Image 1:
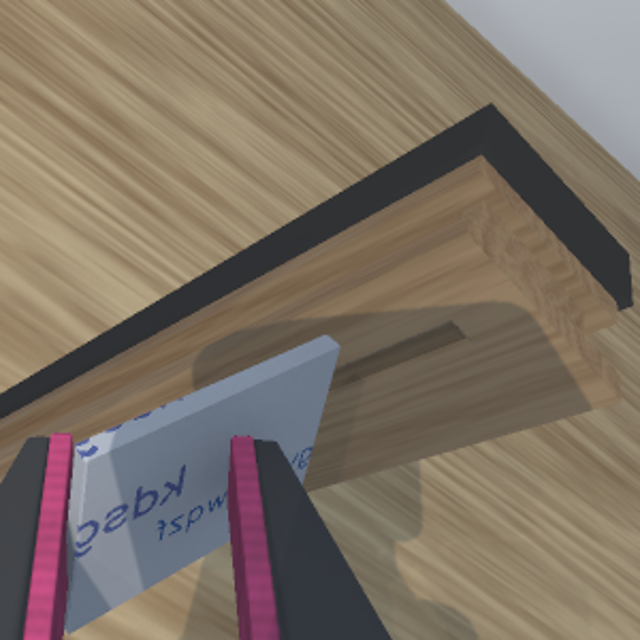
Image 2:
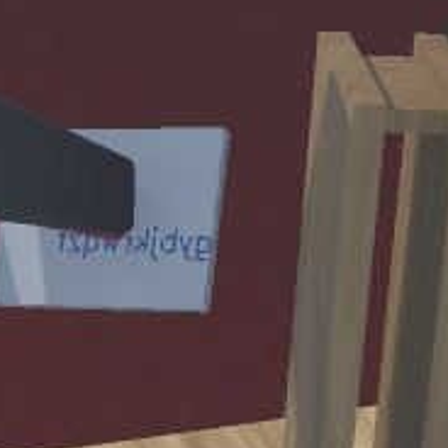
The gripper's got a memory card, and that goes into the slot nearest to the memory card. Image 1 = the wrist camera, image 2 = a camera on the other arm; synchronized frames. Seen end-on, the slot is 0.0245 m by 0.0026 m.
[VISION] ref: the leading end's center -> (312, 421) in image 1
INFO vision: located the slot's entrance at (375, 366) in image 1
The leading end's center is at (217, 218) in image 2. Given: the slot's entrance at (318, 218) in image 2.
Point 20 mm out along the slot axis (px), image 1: (338, 499)
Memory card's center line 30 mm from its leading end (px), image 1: (88, 536)
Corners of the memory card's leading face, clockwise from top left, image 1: (327, 333), (341, 345), (298, 500), (286, 487)
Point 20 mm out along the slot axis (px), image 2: (162, 216)
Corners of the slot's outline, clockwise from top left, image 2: (324, 125), (328, 133), (312, 309), (309, 300)
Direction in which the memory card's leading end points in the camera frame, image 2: [0.92, -0.05, -0.40]
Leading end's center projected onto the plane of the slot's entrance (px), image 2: (311, 219)
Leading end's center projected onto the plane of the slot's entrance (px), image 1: (337, 347)

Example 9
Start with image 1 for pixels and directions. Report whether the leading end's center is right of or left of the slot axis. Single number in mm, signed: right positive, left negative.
-4.9

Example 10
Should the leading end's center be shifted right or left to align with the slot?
Right

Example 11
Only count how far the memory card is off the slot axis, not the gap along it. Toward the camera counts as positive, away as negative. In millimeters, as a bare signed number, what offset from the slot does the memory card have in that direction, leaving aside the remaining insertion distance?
0.9

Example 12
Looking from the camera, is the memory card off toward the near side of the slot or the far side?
Near side

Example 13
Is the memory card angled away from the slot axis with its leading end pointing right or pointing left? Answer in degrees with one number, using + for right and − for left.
31.3

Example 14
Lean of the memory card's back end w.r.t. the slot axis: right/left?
Left

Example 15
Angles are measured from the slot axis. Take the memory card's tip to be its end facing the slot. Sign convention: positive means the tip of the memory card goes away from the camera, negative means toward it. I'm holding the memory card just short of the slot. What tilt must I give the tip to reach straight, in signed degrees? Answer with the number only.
-7.2

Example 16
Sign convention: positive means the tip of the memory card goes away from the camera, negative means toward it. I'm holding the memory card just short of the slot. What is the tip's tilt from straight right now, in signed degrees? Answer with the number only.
7.2

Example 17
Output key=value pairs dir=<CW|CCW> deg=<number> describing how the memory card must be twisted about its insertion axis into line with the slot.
dir=CW deg=39.9

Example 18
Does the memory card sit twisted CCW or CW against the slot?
It sits twisted 39.9° CCW.

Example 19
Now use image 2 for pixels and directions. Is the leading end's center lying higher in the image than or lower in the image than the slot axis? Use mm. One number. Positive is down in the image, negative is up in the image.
0.2

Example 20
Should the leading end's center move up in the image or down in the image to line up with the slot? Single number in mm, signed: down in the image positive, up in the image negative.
-0.2
